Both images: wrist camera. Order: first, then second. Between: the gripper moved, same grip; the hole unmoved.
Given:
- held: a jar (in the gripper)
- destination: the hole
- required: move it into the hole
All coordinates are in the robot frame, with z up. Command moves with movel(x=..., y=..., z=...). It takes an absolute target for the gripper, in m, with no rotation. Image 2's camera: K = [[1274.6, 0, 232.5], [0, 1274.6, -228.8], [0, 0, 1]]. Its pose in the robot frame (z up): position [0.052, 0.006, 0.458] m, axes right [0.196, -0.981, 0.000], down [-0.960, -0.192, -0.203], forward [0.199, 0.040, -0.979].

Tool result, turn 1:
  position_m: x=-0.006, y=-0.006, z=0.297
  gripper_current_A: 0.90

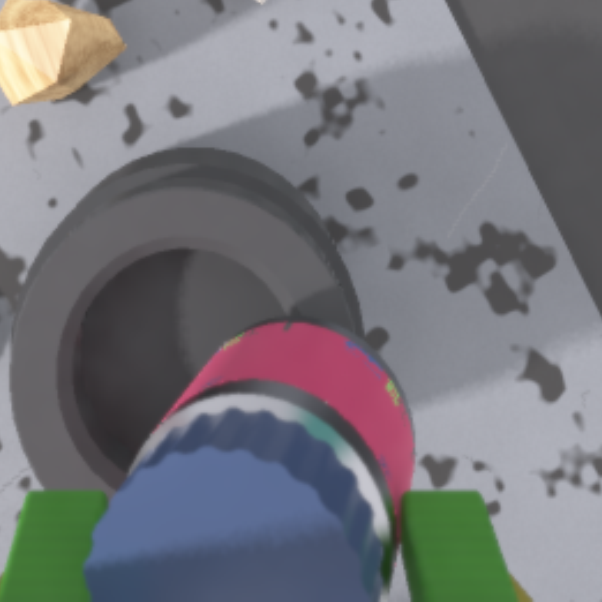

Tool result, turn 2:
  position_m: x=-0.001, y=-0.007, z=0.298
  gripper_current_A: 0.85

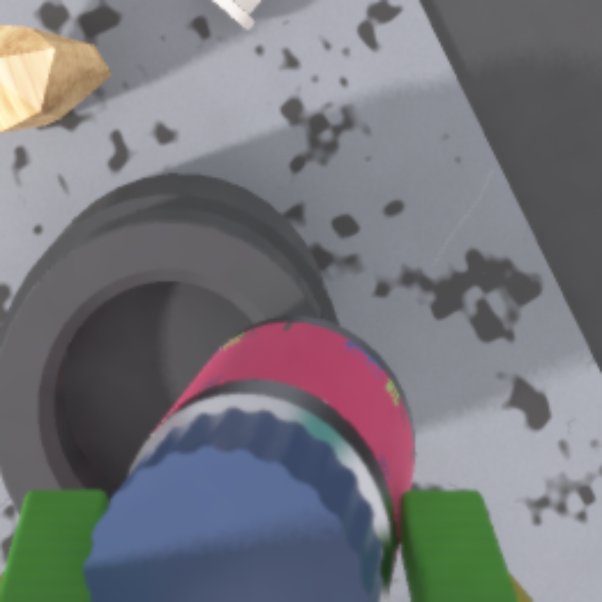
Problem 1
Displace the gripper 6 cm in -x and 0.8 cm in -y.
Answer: movel(x=-0.061, y=-0.015, z=0.298)

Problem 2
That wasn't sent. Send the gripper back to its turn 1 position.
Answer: movel(x=-0.006, y=-0.006, z=0.297)

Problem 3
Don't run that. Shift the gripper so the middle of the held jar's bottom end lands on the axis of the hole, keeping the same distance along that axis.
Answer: movel(x=-0.003, y=0.012, z=0.298)
